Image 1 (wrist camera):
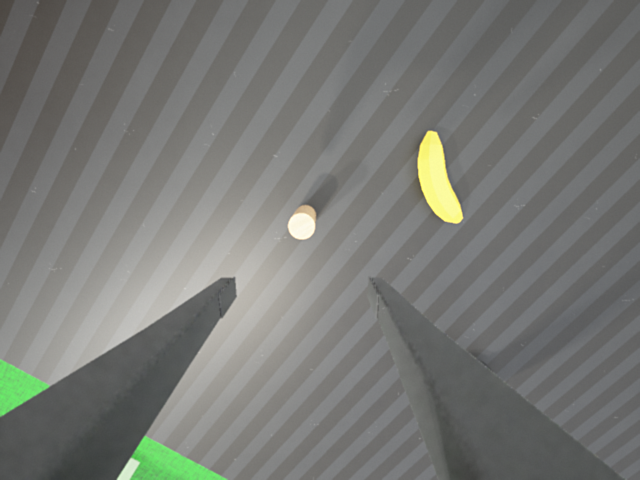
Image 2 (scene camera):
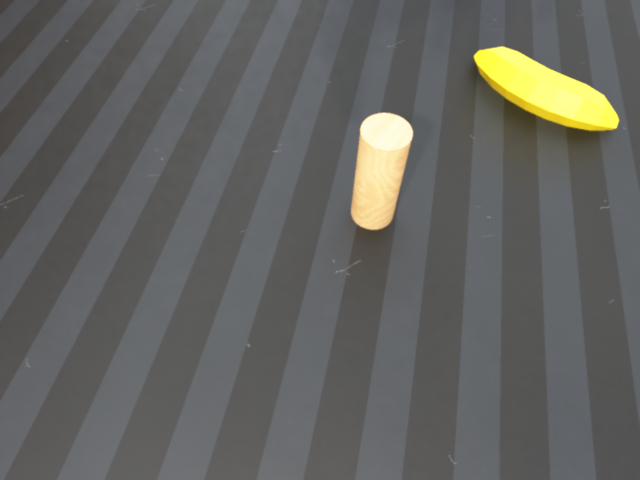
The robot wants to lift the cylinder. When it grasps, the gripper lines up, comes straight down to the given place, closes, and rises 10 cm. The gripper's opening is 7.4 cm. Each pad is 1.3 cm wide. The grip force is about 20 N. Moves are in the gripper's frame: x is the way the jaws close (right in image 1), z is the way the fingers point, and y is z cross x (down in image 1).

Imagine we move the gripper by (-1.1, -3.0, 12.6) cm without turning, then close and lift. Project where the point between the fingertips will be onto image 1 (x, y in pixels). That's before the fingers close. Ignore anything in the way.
(298, 206)

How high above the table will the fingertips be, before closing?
2.3 cm

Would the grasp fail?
Yes

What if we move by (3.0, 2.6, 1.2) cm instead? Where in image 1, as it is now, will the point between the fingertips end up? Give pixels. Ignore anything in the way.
(352, 316)

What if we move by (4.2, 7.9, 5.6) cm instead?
(358, 346)

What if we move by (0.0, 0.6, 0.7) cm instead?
(303, 290)

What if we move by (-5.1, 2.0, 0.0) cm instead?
(215, 318)
